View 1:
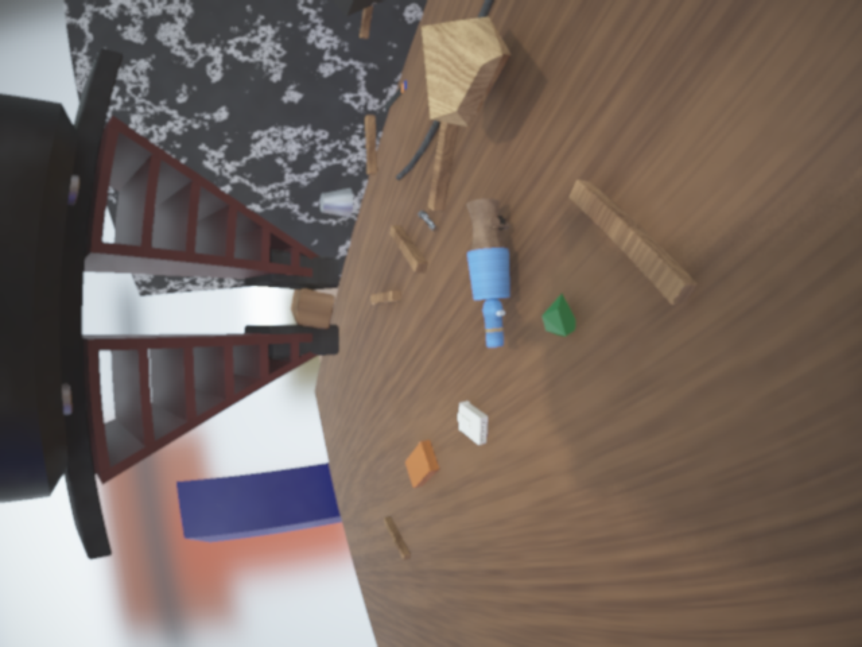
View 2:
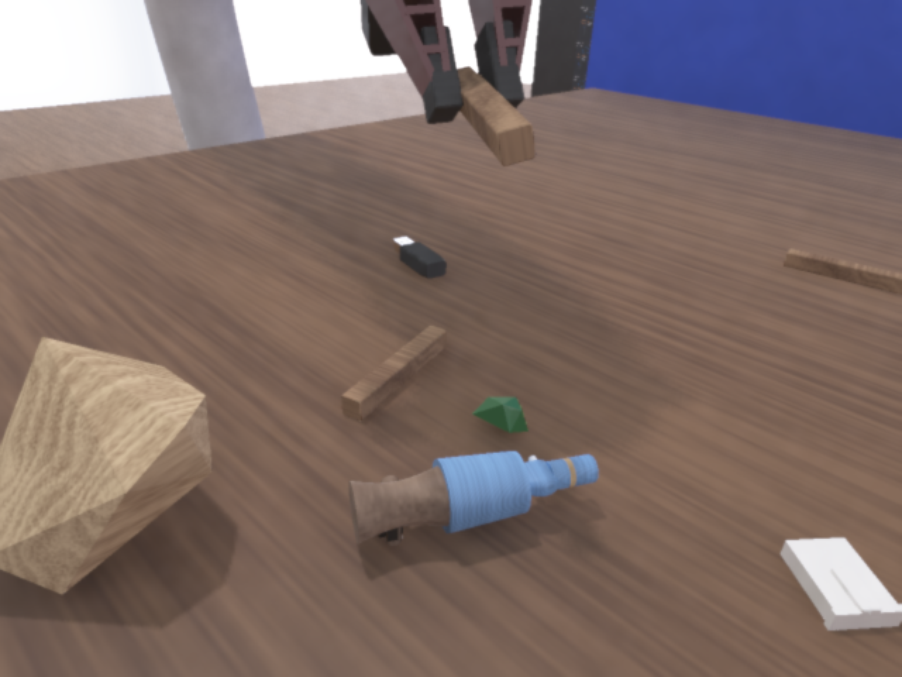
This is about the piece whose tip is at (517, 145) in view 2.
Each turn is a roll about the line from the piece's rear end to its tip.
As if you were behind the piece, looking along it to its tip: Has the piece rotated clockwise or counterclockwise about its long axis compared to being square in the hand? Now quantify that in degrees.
10° clockwise
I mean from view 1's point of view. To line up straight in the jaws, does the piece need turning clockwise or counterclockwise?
Counterclockwise
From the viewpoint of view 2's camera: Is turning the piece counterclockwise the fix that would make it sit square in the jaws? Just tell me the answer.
No
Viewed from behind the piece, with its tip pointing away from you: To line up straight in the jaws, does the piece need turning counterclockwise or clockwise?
Counterclockwise
